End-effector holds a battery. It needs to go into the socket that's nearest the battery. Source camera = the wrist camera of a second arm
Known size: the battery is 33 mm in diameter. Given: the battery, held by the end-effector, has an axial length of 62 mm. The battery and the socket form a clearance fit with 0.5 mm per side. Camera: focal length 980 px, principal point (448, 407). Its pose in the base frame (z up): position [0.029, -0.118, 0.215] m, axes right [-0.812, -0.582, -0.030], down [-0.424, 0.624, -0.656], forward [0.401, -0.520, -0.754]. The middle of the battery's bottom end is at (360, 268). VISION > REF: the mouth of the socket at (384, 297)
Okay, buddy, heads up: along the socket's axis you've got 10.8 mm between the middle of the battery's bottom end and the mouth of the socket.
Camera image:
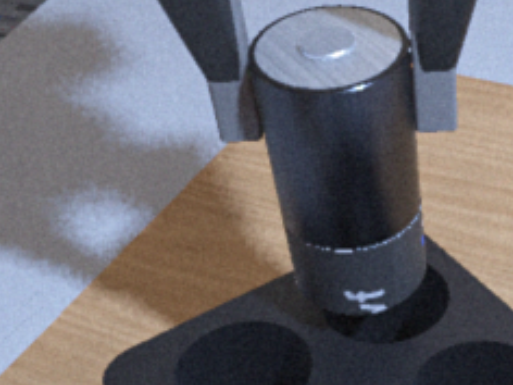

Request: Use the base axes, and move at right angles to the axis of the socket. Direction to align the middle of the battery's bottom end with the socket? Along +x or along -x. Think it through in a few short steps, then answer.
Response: Move right ≈ 5.2 mm, along [-0.73, -0.68, 0.00]
Move to the far side ≈ 0.1 mm, along [0.68, -0.73, 0.00]
x: 5.2 × -0.73 + 0.1 × 0.68 = -3.7 mm
=> -x
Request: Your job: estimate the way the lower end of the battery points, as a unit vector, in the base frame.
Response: [0.02, -0.04, -1.00]
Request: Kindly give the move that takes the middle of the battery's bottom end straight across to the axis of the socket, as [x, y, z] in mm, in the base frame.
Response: [-3.7, -3.6, 0.0]
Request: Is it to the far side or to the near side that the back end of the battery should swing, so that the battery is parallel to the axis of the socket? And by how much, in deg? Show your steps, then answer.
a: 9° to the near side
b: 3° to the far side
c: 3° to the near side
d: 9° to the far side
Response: If it were straight, the battery would be seen about 50° from end-on
It's seen about 47° from end-on
Its back end leans 50 - 47 = 3° to the near side, so its lower end points to the far side
=> b
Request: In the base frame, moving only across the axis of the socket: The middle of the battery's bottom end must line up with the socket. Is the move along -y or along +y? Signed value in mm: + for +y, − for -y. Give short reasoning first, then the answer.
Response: Move right ≈ 5.2 mm, along [-0.73, -0.68, 0.00]
Move to the far side ≈ 0.1 mm, along [0.68, -0.73, 0.00]
y: 5.2 × -0.68 + 0.1 × -0.73 = -3.6 mm
=> -3.6
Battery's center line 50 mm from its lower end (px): (335, 93)
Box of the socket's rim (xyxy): [319, 254, 449, 343]
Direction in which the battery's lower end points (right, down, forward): [0.04, 0.63, 0.78]
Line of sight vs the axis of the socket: 48°
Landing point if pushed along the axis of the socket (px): (364, 300)
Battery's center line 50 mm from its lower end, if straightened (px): (337, 88)
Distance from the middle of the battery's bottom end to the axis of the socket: 5.2 mm
